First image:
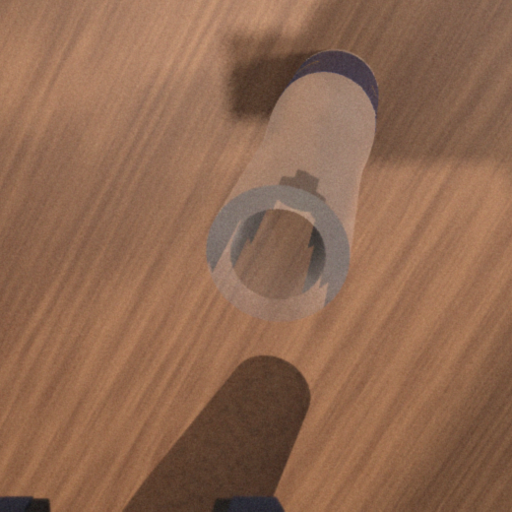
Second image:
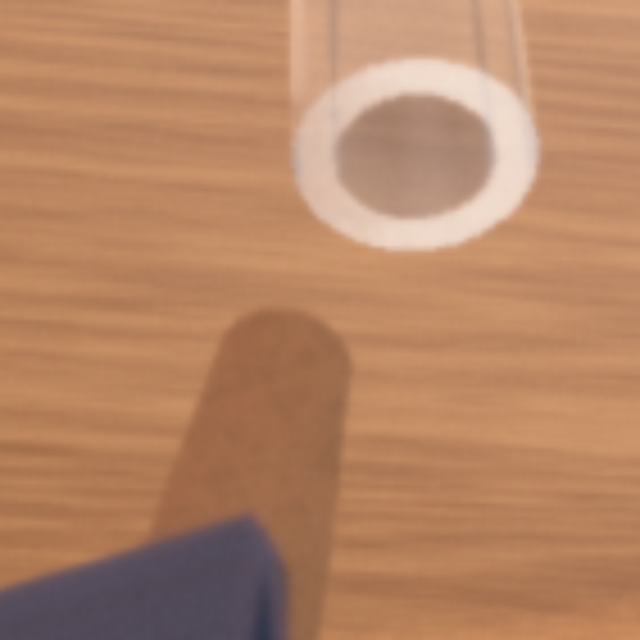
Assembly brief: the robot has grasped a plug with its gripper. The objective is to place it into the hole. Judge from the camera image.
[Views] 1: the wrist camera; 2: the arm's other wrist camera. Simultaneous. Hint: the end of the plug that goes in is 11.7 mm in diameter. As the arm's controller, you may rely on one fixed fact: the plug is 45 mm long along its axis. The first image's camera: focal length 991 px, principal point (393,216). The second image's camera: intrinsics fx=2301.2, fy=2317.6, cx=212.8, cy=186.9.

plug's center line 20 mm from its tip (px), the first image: (205,501)
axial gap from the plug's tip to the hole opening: 16.3 mm

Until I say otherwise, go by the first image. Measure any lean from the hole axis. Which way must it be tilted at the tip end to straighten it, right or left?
left
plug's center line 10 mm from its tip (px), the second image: (262,453)

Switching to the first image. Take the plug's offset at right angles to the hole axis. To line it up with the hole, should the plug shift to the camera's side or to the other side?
the camera's side

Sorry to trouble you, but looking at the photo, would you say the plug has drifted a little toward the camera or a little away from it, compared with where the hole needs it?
away
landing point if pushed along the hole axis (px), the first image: (285,335)
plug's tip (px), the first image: (270,392)

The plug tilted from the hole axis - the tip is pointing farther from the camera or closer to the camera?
closer
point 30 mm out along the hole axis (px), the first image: (243,353)
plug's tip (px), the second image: (284,363)
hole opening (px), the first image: (278,254)
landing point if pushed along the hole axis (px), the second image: (283,209)
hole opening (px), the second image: (415,158)

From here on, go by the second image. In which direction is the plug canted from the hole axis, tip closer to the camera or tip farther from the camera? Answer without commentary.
farther

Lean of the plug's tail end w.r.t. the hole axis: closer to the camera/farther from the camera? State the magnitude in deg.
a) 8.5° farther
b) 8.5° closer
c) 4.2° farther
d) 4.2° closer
b

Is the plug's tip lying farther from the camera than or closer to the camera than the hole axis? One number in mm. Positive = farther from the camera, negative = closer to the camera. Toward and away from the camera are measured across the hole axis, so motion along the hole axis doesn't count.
4.5

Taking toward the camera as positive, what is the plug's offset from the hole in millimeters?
-4.5 mm

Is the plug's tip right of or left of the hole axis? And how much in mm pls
left, 9.9 mm

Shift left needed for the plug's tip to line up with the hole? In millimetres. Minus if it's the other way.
-9.9
